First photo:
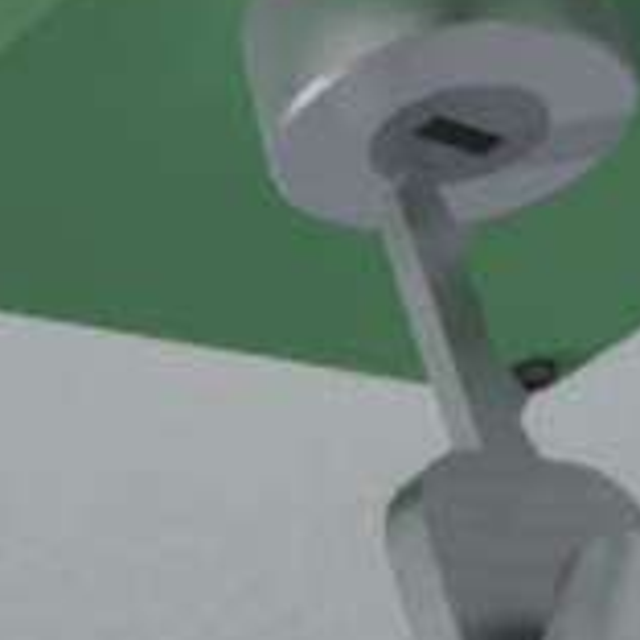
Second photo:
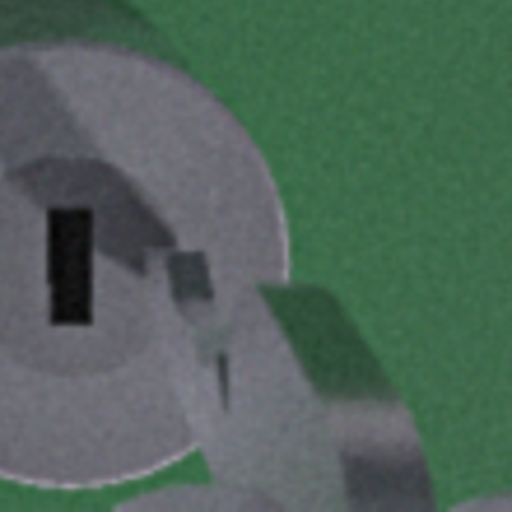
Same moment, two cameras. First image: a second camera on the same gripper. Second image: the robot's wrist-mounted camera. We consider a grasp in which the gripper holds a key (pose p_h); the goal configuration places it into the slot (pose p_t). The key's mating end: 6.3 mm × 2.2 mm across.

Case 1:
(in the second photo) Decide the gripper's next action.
Tilt the key's rear end 5° right, pivoting on its tip. Shift the key 5.3 mm left. Then guide it straight in.
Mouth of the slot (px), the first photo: (460, 136)
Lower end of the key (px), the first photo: (408, 178)
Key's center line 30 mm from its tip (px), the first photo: (543, 569)
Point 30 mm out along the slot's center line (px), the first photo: (573, 547)
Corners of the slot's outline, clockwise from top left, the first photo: (410, 134), (437, 114), (508, 138), (482, 156)
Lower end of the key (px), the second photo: (166, 265)
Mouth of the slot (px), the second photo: (70, 265)
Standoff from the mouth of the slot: 0.2 mm
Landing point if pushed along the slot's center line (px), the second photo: (164, 263)
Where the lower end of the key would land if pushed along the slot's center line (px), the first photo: (408, 175)
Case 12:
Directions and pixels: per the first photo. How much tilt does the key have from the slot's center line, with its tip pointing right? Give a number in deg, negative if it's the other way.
-4
